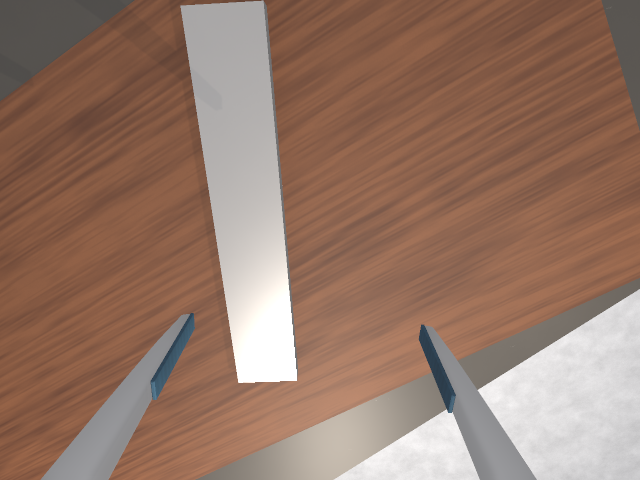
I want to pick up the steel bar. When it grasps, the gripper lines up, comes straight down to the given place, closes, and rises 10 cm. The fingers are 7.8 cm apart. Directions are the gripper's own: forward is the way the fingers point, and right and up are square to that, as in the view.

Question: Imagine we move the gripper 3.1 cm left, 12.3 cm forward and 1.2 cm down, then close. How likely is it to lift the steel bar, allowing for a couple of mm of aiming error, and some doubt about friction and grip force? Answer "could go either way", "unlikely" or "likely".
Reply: could go either way

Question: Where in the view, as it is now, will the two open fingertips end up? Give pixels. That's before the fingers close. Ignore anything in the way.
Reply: [205, 231] and [325, 238]

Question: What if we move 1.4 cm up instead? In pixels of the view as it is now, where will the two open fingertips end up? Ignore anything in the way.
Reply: [192, 283] and [425, 295]

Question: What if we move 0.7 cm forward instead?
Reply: [200, 310] and [415, 320]

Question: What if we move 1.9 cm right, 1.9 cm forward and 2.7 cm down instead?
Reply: [259, 354] and [445, 363]

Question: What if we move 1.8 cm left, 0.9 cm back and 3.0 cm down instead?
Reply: [140, 407] and [364, 417]

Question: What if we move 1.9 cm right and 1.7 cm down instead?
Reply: [250, 363] and [464, 373]

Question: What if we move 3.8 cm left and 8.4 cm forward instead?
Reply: [170, 233] and [313, 241]

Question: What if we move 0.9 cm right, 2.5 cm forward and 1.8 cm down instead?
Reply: [235, 325] and [419, 334]
